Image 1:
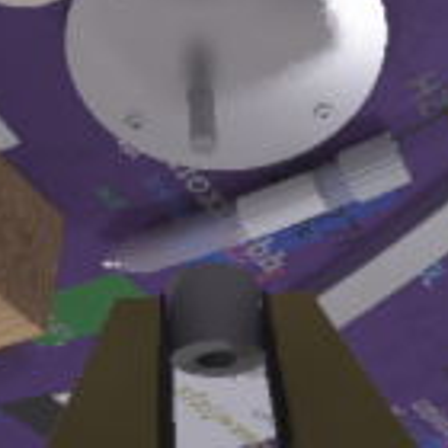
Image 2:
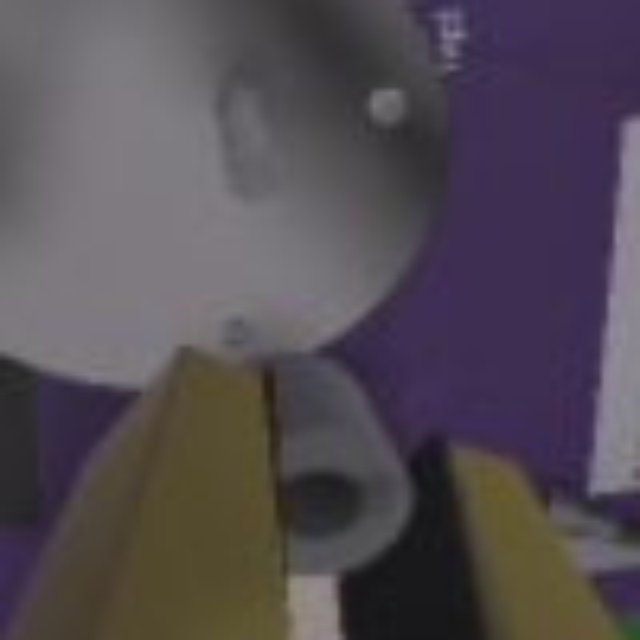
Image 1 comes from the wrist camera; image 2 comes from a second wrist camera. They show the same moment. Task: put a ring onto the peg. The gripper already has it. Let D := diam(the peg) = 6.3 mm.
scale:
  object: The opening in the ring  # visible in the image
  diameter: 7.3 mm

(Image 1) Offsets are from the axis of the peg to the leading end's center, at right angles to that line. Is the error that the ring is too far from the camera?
No
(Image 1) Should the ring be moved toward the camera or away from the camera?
away from the camera
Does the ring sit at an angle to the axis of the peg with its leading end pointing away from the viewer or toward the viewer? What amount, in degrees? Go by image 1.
toward, 9°
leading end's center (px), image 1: (212, 283)
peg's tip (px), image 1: (203, 145)
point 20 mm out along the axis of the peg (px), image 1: (207, 204)
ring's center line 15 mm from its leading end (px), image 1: (218, 353)
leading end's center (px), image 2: (280, 419)
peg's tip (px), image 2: (254, 179)
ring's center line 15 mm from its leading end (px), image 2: (314, 498)
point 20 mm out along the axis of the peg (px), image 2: (271, 262)
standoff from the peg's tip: 45.0 mm
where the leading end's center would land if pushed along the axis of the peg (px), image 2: (239, 201)
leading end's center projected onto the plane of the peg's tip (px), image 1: (202, 134)
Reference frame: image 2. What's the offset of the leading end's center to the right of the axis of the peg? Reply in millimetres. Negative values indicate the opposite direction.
-2.1
